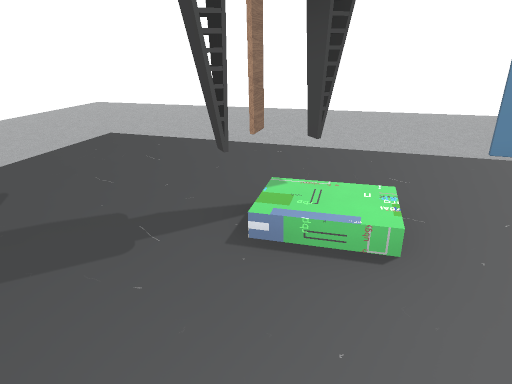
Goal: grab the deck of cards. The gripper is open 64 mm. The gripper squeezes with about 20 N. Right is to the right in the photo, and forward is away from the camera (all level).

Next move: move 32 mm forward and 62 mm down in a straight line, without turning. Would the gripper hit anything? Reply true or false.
true
